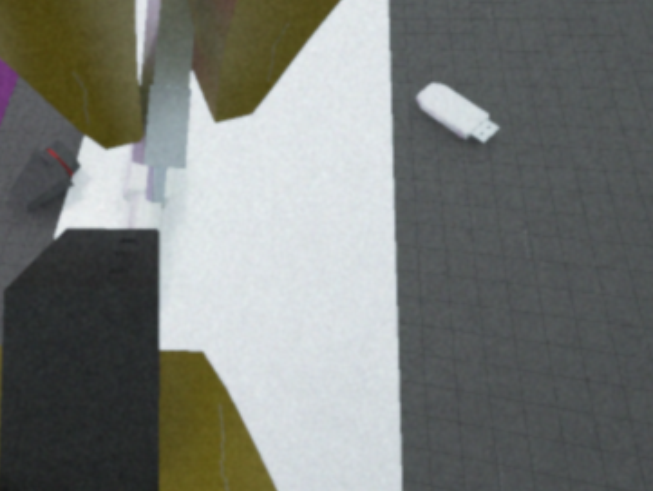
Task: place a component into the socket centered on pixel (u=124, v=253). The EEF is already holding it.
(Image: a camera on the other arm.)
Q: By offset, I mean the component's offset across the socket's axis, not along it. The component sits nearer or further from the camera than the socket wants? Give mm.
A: Further, 4 mm.
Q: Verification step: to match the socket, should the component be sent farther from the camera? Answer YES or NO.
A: NO
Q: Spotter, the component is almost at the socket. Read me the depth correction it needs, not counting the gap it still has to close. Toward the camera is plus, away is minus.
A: +4 mm
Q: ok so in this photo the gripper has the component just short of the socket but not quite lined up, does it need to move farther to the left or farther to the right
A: farther to the left
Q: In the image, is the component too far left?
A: No
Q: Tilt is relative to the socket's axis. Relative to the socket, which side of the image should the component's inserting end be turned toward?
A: Right
